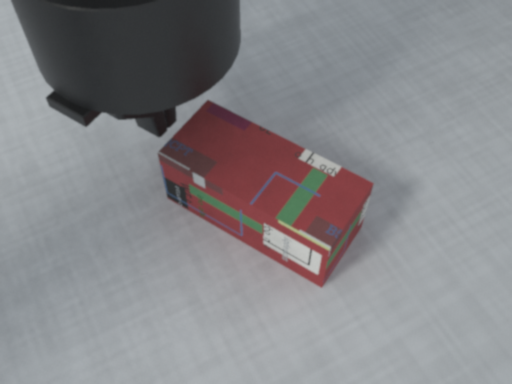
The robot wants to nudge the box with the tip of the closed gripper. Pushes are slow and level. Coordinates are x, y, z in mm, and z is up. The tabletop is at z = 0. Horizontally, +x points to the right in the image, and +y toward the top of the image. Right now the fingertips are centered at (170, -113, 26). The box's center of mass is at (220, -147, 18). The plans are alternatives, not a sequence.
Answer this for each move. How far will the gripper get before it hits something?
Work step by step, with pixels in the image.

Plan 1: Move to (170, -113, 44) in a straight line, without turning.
Path of the gripper's tip: (156, 122) to (151, 96)
Height above the table: 26 mm to 44 mm
Nothing is in the way.
Answer: All the way

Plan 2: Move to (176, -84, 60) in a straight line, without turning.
Path of the gripper's tip: (156, 122) to (166, 24)
Height above the table: 26 mm to 60 mm
Nothing is in the way.
Answer: All the way

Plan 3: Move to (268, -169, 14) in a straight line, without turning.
Path of the gripper's tip: (156, 122) to (373, 237)
Height above the table: 26 mm to 14 mm
After 10 mm, a finger hits the box at (189, 136).
Answer: About 10 mm
